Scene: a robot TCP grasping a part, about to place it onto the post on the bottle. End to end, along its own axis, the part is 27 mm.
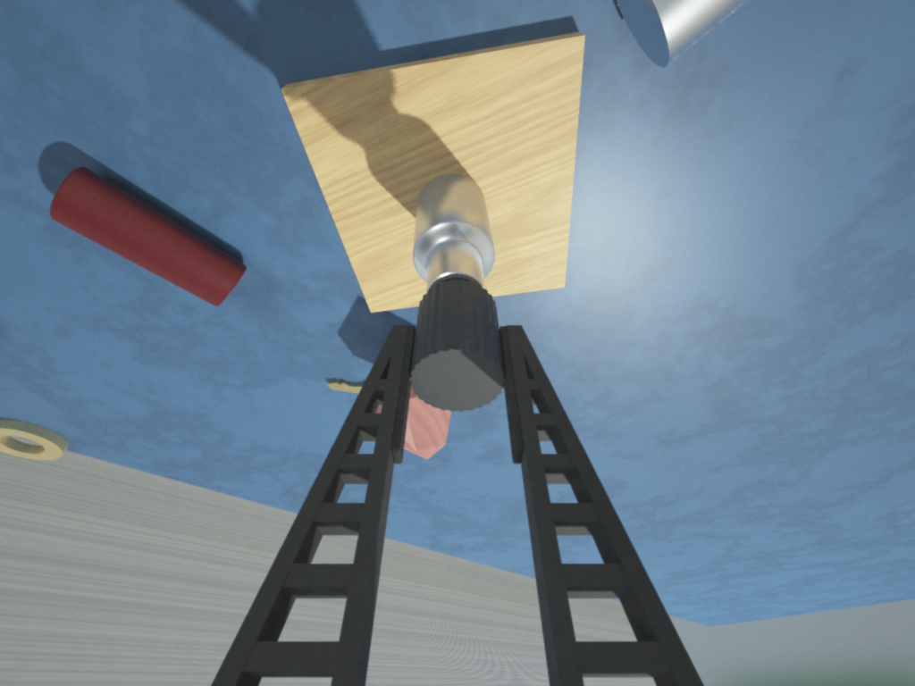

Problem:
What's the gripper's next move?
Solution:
Tilt the part's rear end 3° away from the camera, pivoting on its leading end. Then guide it straight on.
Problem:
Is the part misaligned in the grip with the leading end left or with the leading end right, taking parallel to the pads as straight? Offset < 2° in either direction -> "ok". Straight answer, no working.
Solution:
ok
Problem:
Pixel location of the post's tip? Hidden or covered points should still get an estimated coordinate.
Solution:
[456, 297]
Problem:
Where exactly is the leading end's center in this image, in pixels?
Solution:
[457, 312]
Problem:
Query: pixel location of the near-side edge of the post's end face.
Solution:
[454, 272]
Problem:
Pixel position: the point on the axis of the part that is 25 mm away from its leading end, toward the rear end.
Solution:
[457, 376]
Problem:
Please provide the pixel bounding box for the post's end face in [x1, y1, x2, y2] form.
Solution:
[426, 272, 485, 319]
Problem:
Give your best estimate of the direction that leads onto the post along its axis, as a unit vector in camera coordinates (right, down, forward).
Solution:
[-0.04, -0.72, 0.70]
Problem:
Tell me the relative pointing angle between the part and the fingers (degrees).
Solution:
0°
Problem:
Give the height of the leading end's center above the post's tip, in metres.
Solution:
0.0069 m
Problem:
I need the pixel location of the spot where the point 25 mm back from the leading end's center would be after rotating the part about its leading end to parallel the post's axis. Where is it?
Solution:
[461, 378]
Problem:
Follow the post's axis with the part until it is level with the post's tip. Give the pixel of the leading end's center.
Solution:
[456, 297]
